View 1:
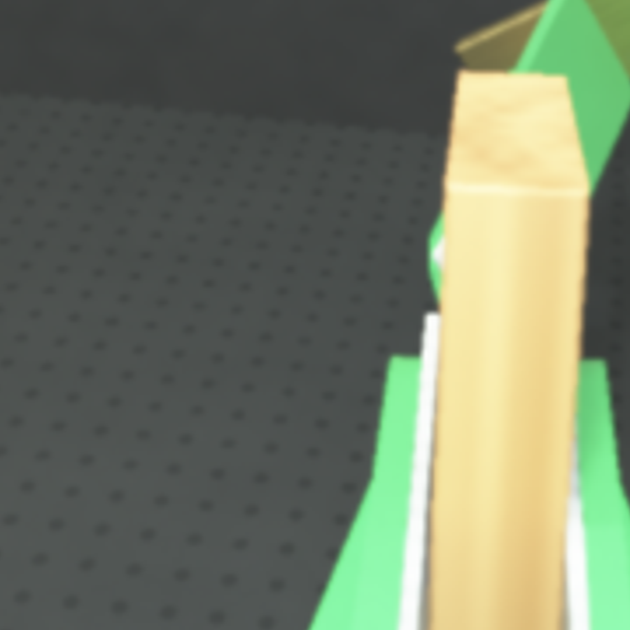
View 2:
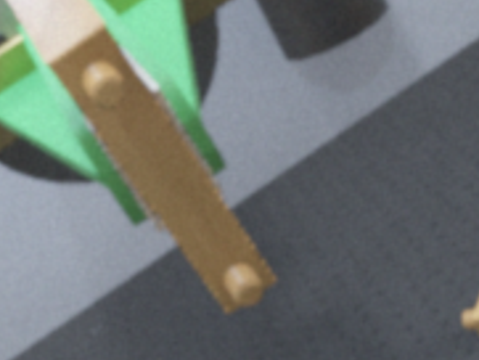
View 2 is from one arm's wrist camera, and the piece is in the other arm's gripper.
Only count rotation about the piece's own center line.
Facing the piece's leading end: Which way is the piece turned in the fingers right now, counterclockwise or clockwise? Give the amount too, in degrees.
Counterclockwise, 2 degrees
